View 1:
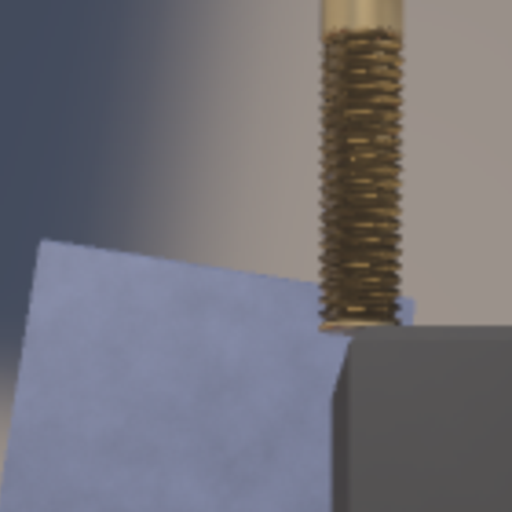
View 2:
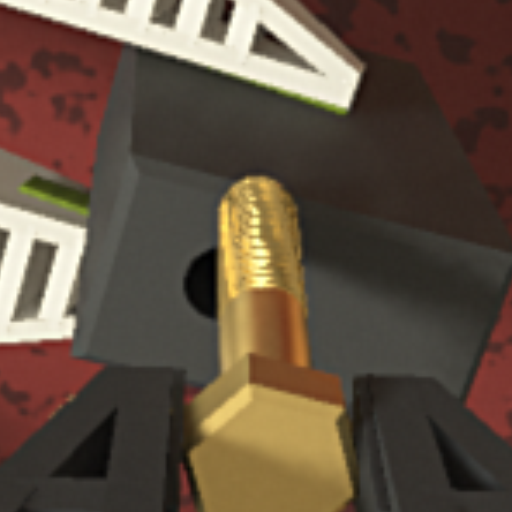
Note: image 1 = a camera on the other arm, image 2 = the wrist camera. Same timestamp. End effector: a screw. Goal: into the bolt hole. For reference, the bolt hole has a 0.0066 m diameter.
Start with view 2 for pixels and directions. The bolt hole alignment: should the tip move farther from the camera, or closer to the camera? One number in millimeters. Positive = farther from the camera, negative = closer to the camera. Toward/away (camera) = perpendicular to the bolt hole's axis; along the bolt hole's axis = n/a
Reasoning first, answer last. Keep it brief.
View 2: tip at (257, 211), bolt hole at (224, 283)
View 1: tip at (359, 331), bolt hole at (464, 345)
Let g be the gap along the axis, d the offset away from view 2's camera, and s the offset to the right in view 2
s ≈ 3.3 mm
In view 2 it looks -5.4 mm out along the axis: 0.42 g + 0.91 d - 0.03 s = -5.4
In view 1 it looks 1.1 mm out along the axis: 0.99 g - 0.07 d - 0.12 s = 1.1
Solving: g = 1.1 mm, d = -6.3 mm
Final answer: 6.3
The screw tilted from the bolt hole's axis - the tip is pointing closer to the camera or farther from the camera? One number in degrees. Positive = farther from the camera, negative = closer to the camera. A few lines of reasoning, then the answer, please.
If it were straight, the screw would be seen about 22° from end-on
It's seen about 22° from end-on
Its rear end leans 22 - 22 = 0°
Final answer: 0
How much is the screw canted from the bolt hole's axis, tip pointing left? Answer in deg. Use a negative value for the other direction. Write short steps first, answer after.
Tip at (257, 211)
30 mm back along its center line: (267, 396)
If it were straight, that would be at (286, 397)
The difference has a component of 18.7 px left
At about 16.65 px/mm, that's 18.7 / 16.65 = 1.1 mm
Its rear end leans asin(1.1 / 30) = 2° that way, so its tip points right
Final answer: -2
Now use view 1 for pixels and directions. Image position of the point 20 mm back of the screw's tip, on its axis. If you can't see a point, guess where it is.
(362, 46)
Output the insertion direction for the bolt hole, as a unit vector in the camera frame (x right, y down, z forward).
[0.00, 0.99, -0.10]
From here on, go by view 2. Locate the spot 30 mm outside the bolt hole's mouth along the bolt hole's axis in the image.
(242, 485)
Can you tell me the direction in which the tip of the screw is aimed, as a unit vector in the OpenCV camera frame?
[-0.03, -0.32, 0.95]
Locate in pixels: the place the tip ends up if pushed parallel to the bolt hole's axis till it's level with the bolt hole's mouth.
(256, 206)
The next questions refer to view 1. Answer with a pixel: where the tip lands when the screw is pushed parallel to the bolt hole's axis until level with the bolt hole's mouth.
(360, 346)
